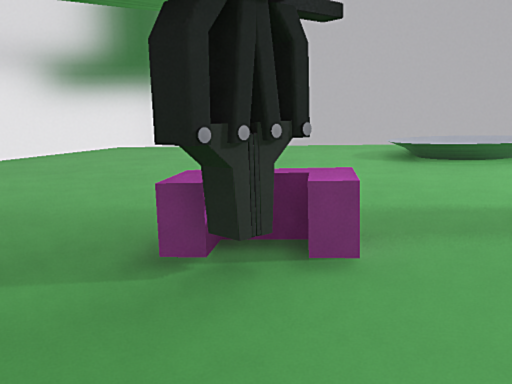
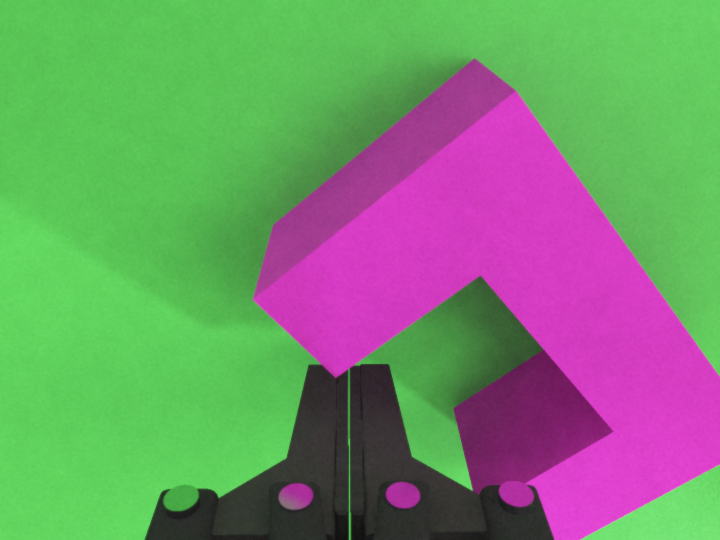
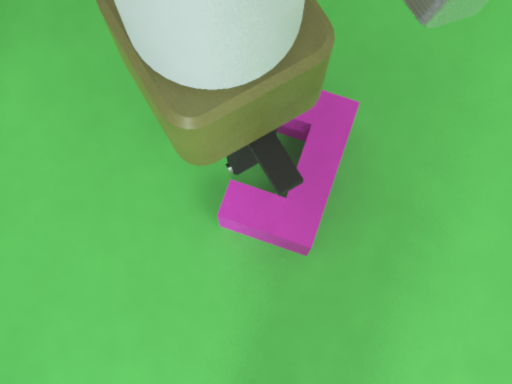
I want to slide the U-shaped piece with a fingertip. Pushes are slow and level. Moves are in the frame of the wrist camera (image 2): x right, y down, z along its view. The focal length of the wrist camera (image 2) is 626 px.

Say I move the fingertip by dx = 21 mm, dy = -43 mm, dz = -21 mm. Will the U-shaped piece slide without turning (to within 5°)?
No.

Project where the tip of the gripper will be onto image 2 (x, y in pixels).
[482, 152]

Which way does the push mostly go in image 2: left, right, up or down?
up

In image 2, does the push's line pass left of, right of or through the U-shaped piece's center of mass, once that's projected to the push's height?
Left of it
